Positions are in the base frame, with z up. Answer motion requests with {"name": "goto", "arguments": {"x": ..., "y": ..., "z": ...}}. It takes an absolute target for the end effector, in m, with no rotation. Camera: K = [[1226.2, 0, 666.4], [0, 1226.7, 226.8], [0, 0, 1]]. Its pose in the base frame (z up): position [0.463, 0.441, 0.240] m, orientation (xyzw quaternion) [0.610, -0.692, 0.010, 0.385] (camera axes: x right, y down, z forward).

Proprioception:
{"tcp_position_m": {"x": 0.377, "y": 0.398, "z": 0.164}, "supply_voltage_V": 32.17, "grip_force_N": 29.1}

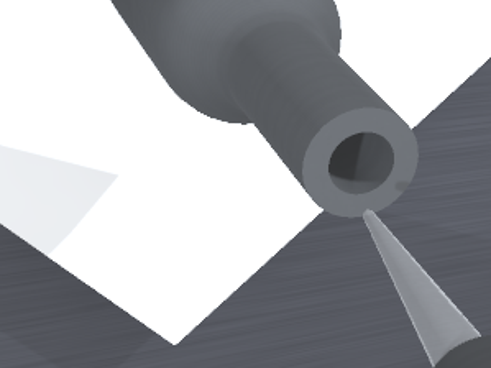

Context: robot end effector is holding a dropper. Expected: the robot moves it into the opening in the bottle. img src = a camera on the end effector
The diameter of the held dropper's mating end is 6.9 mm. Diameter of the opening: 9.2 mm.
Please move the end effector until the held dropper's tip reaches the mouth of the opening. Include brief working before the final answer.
Now at {"x": 0.377, "y": 0.398, "z": 0.164}
Move by {"x": 0.001, "y": -0.003, "z": -0.011}
x: 0.377 + 0.001 = 0.378
y: 0.398 - 0.003 = 0.395
z: 0.164 - 0.011 = 0.153
Answer: {"name": "goto", "arguments": {"x": 0.378, "y": 0.395, "z": 0.153}}
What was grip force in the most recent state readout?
29.1 N
